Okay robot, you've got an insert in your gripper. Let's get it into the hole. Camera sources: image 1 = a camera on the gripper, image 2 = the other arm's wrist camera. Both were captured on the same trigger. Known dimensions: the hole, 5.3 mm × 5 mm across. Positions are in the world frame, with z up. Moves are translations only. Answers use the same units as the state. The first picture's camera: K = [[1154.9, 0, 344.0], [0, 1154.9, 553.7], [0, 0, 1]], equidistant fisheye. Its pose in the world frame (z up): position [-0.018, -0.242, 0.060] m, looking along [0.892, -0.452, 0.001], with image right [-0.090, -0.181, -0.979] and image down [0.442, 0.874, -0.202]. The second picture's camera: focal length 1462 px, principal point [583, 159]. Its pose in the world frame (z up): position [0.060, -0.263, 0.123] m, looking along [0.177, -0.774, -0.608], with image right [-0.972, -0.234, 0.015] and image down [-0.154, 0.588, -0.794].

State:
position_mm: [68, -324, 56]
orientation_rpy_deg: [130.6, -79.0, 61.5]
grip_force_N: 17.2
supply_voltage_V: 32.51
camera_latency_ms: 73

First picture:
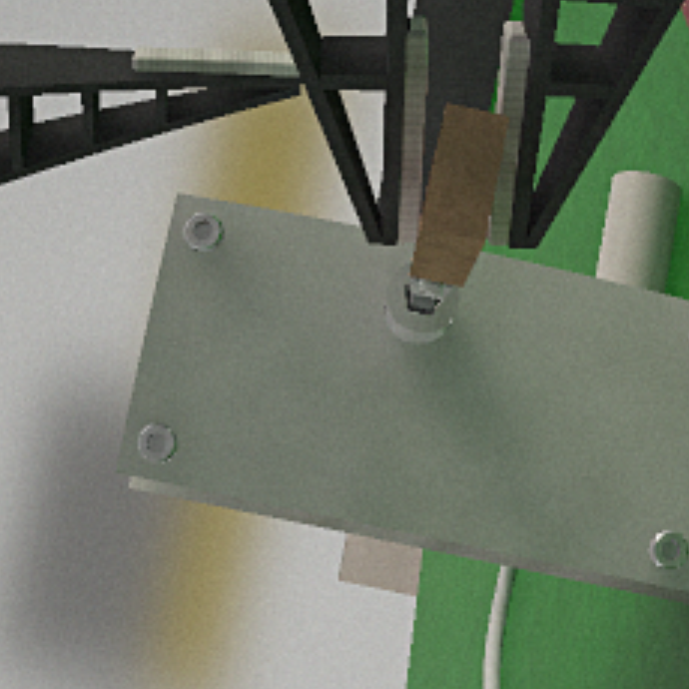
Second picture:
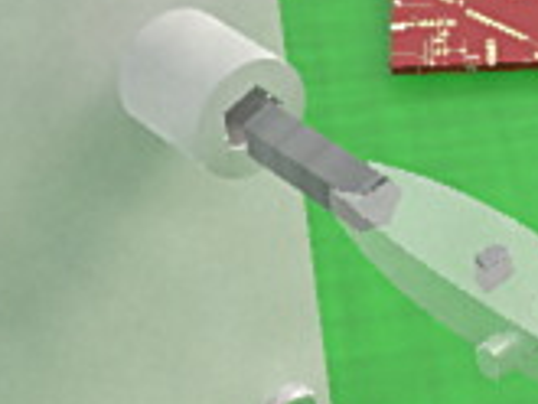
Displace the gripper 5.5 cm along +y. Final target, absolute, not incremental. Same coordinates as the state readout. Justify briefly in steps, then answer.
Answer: Now at [68, -324, 56]
Move by [0, 55, 0]
x: 68 + 0 = 68
y: -324 + 55 = -269
z: 56 + 0 = 56
Final answer: [68, -269, 56]
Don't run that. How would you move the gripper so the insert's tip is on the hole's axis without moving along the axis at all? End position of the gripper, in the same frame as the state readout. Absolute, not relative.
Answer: [68, -324, 56]
